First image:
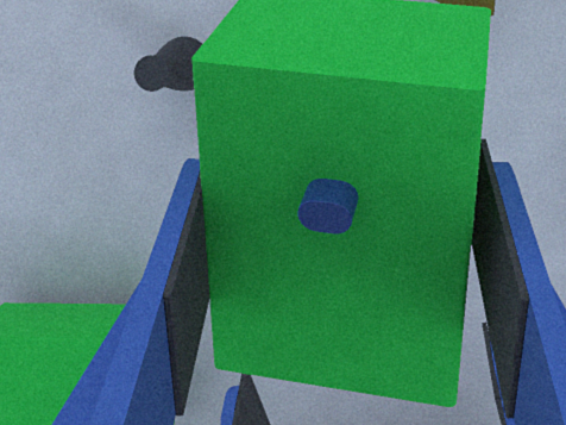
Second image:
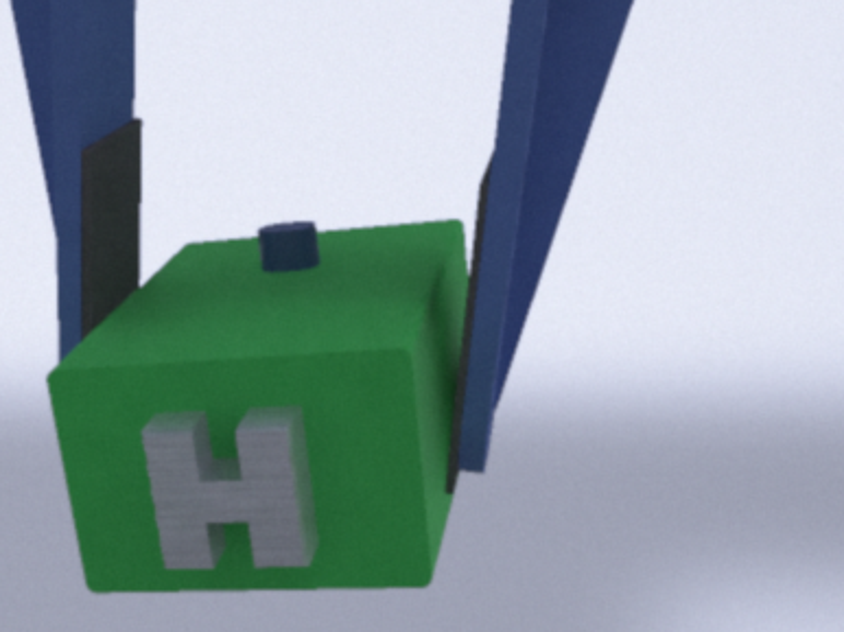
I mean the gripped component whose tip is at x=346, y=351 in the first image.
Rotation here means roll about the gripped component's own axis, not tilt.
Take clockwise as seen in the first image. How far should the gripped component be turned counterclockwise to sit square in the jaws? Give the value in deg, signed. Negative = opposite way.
10
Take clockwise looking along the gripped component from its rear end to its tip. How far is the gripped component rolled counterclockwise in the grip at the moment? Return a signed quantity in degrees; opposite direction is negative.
-10
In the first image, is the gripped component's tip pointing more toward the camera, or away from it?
away
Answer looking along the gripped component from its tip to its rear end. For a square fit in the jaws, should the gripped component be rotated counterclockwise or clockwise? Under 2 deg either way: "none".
clockwise
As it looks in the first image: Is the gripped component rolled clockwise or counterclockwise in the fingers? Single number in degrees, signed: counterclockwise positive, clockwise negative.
-10
